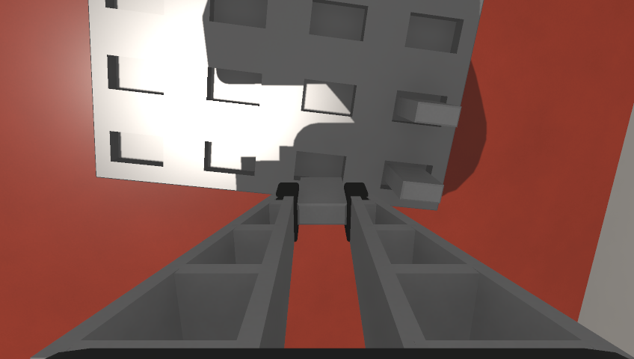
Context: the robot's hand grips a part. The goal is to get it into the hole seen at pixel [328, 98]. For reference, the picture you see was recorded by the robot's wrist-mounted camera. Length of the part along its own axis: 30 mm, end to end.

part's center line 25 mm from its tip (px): (321, 209)
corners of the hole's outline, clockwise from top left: (304, 78), (356, 85), (352, 116), (300, 110)
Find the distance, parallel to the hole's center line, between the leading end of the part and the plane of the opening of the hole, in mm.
Can't tell exactly when looking along the axis: probably 0 to 16 mm. A look from the side would settle it.
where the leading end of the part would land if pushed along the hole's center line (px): (319, 176)
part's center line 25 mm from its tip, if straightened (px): (325, 207)
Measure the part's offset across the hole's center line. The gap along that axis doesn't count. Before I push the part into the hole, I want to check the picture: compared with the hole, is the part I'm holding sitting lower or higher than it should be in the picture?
lower
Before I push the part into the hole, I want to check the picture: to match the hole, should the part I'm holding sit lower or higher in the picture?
higher
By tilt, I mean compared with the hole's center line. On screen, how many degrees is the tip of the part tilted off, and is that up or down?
2.0°, up
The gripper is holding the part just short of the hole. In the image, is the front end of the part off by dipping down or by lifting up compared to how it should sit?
up
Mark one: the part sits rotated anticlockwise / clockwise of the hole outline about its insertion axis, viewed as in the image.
anticlockwise
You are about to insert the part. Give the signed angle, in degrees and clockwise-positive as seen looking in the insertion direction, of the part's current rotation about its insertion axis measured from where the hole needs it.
-6.8°
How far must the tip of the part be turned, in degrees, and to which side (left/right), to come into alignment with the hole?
2.6 degrees, left
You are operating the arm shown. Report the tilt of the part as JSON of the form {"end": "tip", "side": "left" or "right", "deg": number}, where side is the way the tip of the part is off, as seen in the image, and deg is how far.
{"end": "tip", "side": "right", "deg": 2.6}
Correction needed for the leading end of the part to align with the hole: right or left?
right
